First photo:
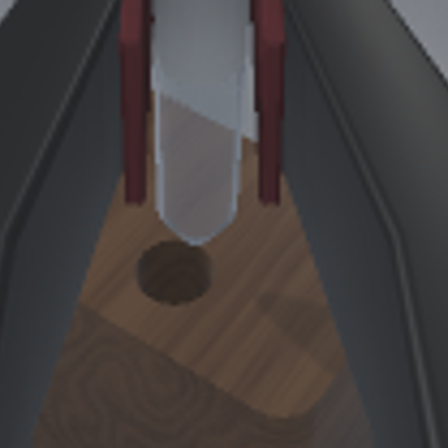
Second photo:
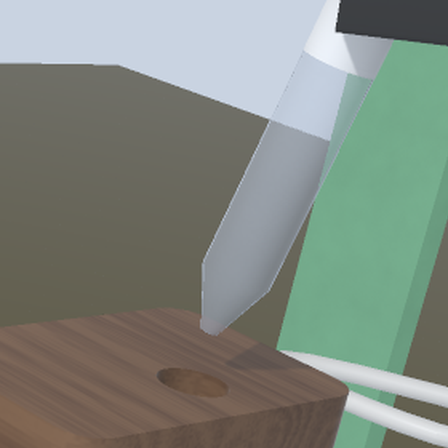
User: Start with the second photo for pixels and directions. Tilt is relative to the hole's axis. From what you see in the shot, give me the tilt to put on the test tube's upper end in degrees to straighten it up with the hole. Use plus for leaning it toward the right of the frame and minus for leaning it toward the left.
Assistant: -11°
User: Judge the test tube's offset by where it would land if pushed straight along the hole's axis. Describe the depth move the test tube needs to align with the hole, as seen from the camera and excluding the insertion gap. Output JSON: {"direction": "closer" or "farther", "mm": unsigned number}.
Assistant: {"direction": "closer", "mm": 3.2}
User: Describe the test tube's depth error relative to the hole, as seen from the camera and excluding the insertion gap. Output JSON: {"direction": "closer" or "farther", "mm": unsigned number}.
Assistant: {"direction": "farther", "mm": 3.2}
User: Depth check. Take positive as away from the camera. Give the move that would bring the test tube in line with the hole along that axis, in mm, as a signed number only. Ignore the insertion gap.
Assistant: -3.2
